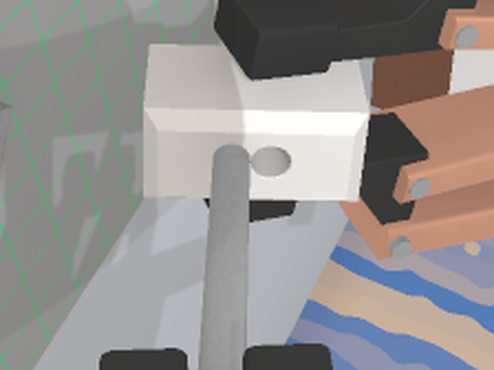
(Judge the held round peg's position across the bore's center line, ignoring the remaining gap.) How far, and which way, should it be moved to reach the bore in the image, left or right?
6.1 mm right

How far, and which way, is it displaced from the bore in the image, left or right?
6.1 mm left

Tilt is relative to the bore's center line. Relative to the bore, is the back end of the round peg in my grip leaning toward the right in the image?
No

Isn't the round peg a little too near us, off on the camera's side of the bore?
Yes
